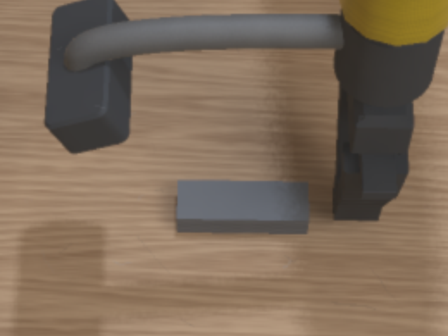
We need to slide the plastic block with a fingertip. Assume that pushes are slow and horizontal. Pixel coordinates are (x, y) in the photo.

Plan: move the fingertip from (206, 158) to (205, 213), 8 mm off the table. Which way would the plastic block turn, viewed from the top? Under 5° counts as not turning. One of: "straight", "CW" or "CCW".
CCW
